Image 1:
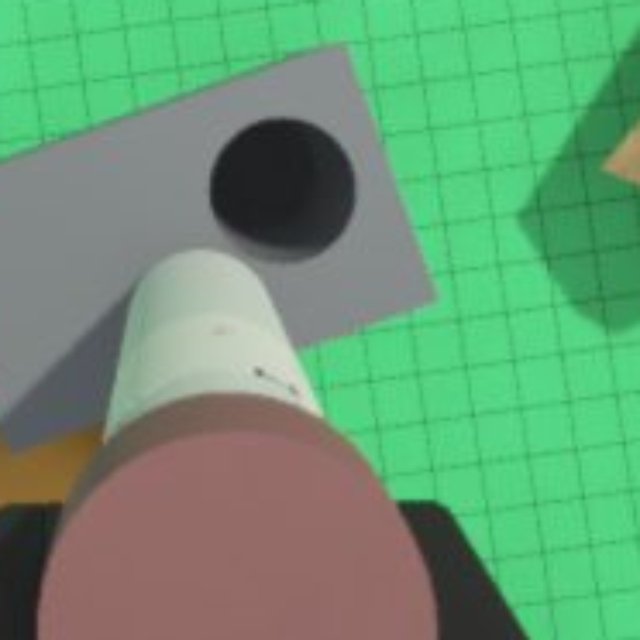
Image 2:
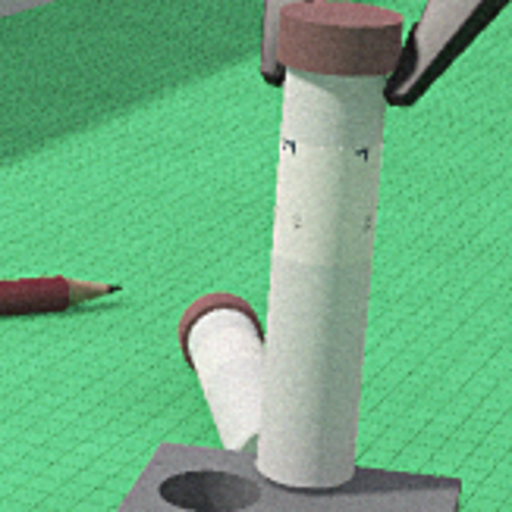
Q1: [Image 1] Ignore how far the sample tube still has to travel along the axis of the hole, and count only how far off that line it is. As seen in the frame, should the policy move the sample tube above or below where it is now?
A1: Above

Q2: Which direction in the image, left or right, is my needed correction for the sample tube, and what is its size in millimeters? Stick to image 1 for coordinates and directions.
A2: Right, 15 mm
